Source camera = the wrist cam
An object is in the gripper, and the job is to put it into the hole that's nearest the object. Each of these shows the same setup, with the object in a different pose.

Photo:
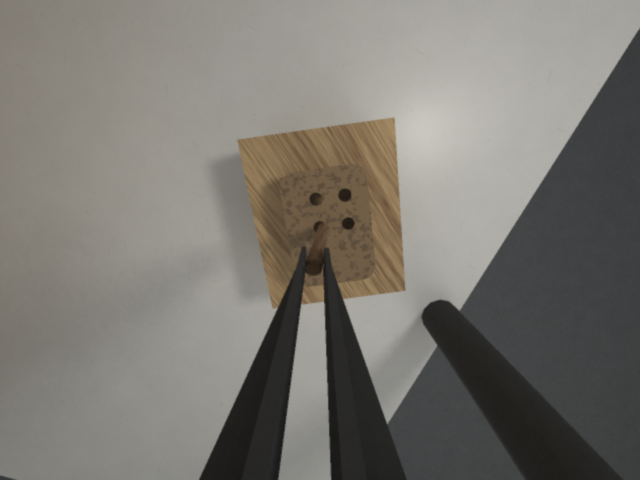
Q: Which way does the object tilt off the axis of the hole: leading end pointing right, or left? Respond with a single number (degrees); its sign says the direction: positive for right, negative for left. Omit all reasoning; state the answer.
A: +5
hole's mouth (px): (319, 227)
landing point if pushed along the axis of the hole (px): (323, 227)

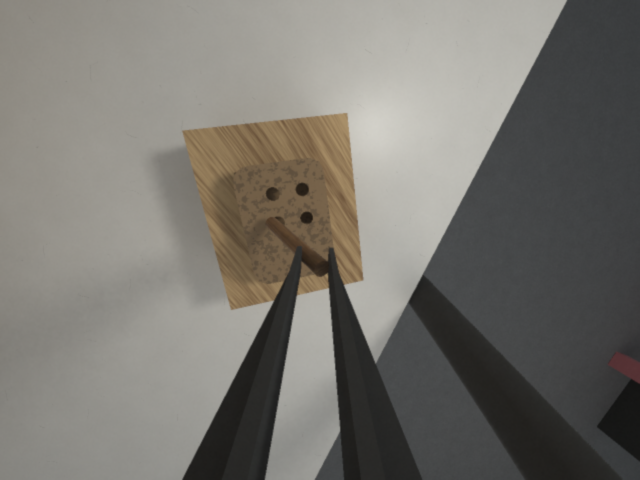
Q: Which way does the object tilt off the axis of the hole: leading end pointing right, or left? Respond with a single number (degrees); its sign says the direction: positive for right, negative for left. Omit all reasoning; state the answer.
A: -19
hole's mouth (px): (278, 222)
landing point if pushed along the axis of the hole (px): (271, 219)

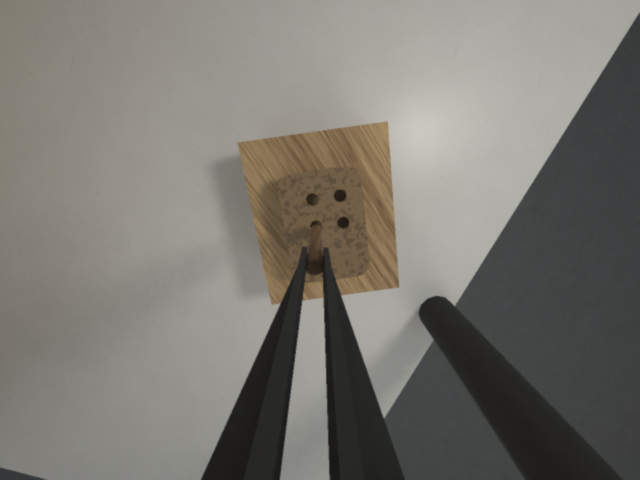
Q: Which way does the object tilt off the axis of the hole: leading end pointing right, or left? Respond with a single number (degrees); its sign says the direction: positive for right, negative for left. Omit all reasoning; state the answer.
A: 0
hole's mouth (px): (316, 226)
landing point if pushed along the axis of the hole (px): (316, 226)

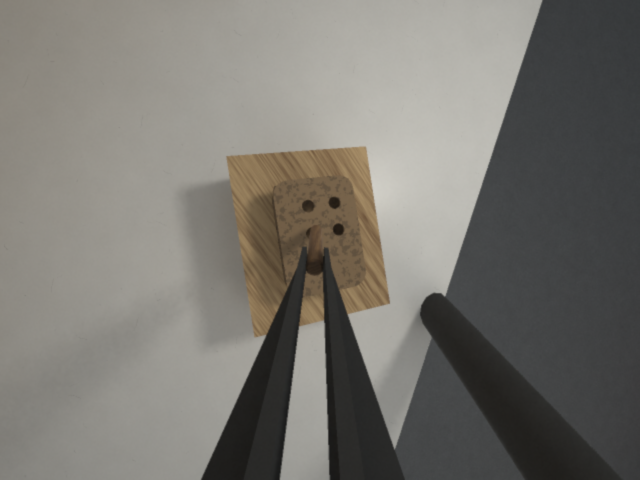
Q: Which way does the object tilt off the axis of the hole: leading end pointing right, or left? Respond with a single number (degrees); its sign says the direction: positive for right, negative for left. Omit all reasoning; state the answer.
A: +12
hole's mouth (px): (312, 233)
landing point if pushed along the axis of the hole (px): (314, 230)
